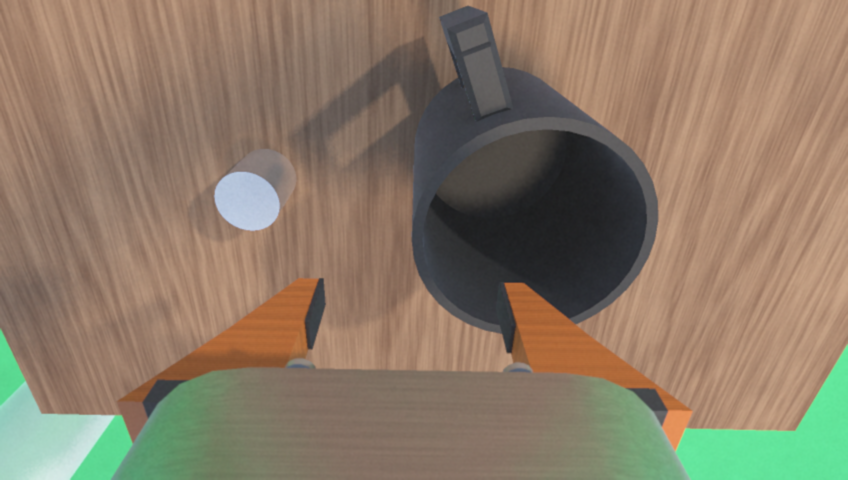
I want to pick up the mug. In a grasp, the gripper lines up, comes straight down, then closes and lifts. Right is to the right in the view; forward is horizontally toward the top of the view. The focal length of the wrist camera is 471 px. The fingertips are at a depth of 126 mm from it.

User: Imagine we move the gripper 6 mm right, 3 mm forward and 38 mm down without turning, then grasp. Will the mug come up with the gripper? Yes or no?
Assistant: Yes

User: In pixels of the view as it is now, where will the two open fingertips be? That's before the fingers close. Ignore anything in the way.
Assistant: (361, 219) and (498, 223)

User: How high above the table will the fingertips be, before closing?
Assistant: 83 mm
